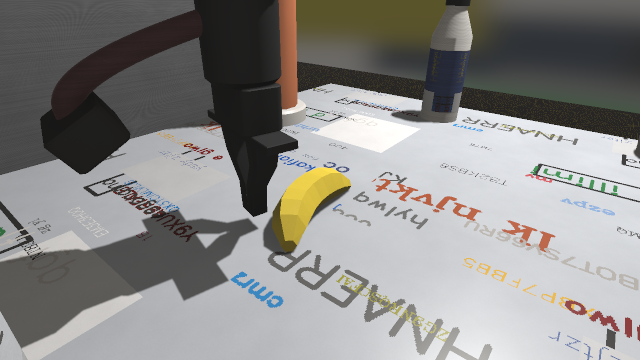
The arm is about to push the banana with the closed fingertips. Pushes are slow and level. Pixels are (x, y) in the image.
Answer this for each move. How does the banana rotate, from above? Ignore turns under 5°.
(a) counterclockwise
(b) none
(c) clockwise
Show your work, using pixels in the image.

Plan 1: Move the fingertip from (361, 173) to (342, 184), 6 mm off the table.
Center of mass: (308, 198)
The line of the push goes through the center of mass.
That leaves almost no lever to turn it.
Answer: b
